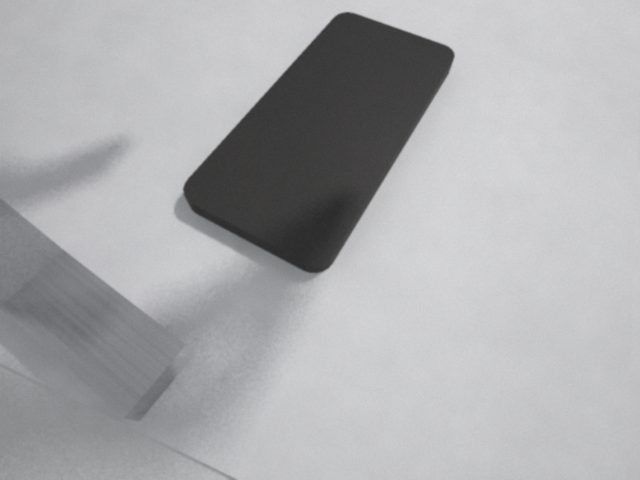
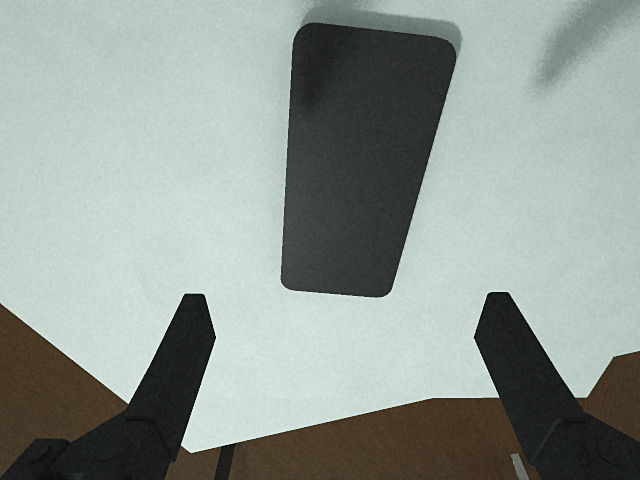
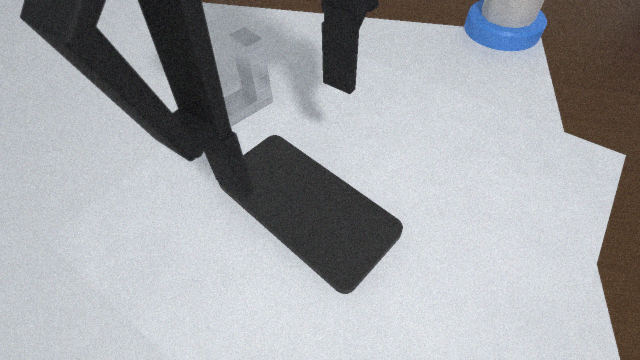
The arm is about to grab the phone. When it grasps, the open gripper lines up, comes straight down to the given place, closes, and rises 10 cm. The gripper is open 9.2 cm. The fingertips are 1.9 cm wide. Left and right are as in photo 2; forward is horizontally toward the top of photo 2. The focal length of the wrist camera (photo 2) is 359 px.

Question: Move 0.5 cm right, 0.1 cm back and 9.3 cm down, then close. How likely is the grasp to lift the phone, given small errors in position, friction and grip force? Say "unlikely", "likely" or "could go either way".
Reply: likely

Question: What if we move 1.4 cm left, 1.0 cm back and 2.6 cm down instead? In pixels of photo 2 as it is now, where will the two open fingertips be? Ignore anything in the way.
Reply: (198, 288) and (416, 287)

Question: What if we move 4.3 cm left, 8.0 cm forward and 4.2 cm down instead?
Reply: (71, 42) and (356, 36)

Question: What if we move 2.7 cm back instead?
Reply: (222, 365) and (462, 365)

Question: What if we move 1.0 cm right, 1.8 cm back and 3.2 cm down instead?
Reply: (259, 292) and (466, 291)

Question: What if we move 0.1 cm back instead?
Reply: (211, 319) and (478, 318)

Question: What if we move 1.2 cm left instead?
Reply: (178, 316) and (445, 315)

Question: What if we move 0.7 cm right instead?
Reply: (231, 316) and (500, 316)

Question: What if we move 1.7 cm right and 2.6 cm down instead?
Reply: (271, 269) and (500, 268)
